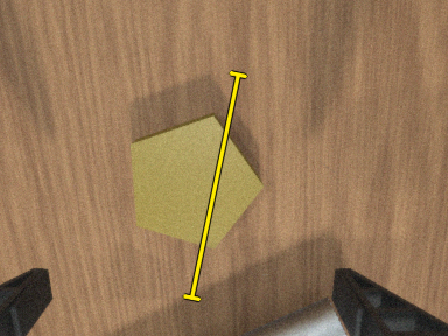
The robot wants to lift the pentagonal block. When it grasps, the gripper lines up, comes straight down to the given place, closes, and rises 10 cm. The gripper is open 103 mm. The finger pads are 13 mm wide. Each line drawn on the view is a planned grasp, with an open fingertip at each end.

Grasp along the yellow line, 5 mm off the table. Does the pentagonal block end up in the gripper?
Yes.
